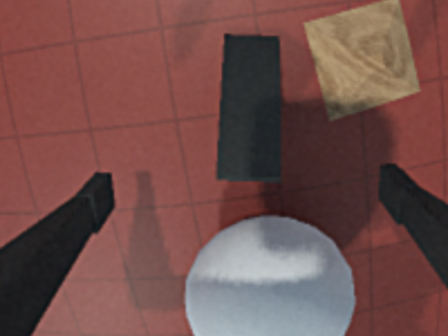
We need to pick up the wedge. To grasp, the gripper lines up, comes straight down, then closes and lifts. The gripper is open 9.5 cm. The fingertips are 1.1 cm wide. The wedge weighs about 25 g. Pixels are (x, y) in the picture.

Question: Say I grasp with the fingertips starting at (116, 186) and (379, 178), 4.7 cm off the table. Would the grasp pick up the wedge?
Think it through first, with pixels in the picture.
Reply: Way in: clear.
Between the pads: nothing. They close 0.6 cm short of it.
Answer: No.
